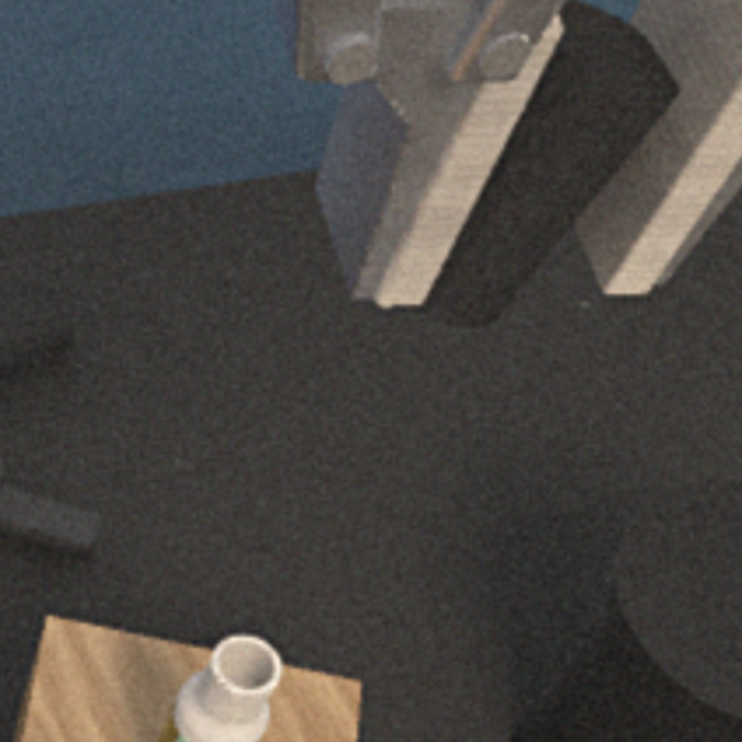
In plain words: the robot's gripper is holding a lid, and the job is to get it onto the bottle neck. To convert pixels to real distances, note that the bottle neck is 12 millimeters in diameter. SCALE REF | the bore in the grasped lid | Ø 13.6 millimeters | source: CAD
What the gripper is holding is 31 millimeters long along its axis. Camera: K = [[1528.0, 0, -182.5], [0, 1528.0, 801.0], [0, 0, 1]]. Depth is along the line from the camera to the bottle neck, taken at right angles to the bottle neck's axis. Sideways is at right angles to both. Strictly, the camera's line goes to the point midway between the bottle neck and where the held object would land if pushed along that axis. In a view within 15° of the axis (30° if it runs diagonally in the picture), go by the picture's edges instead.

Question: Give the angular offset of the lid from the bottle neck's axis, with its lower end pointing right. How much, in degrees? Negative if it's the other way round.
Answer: -10
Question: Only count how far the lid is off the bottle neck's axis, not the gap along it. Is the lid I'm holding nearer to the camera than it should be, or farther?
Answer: It's farther than it should be.
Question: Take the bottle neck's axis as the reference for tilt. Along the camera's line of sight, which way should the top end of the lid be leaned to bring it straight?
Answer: Toward the camera
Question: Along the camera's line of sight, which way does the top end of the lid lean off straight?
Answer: Away from the camera
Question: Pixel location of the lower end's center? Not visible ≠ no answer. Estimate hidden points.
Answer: [434, 279]
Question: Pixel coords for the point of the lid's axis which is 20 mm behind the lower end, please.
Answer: [543, 134]
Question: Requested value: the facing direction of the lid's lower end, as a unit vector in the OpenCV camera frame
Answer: [-0.29, 0.54, 0.79]
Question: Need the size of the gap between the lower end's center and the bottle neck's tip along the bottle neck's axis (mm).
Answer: 85.2
